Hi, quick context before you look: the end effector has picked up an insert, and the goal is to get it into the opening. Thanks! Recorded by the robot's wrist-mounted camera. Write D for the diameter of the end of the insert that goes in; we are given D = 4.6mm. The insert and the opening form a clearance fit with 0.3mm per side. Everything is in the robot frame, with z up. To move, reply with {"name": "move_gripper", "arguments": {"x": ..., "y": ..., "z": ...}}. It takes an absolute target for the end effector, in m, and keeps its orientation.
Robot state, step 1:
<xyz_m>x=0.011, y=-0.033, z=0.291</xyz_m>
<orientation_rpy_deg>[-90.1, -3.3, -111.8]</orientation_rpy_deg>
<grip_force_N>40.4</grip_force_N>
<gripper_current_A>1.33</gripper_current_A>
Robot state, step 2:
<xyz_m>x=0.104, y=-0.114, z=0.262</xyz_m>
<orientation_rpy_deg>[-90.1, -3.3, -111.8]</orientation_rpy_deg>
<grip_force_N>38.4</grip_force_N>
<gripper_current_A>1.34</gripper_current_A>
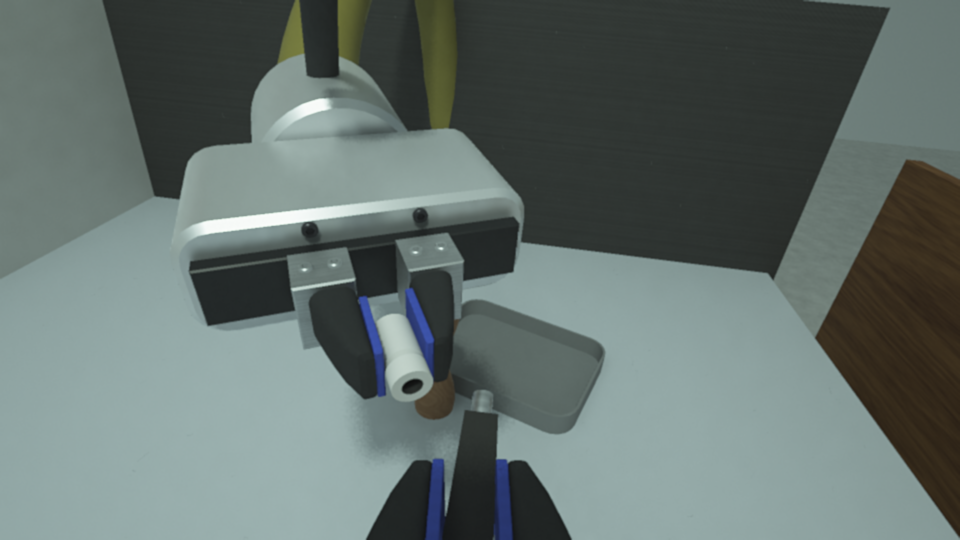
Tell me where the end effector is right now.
x=0.104, y=-0.114, z=0.262
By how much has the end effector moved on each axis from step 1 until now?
x=0.093, y=-0.081, z=-0.029
